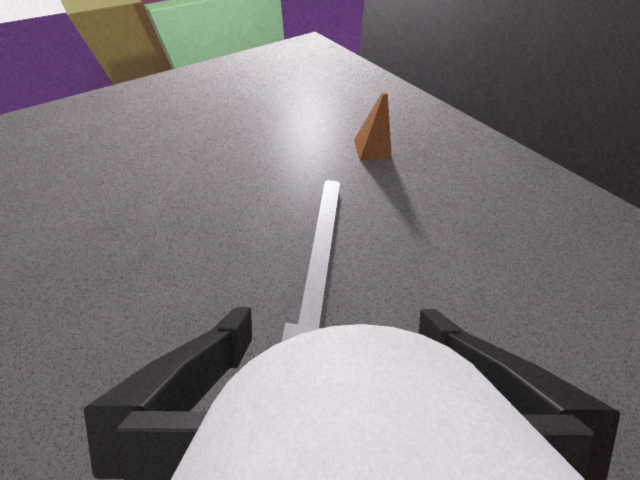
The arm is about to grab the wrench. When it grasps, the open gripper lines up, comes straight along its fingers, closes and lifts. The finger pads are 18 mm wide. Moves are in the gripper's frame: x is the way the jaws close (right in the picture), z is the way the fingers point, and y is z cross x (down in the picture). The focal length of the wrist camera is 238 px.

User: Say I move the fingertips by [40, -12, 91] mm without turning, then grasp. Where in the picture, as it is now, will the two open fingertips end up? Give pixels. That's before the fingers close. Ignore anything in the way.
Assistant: [321, 265] and [422, 266]

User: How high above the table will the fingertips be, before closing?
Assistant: 13 mm

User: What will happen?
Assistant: A finger hits the wrench on the way in.
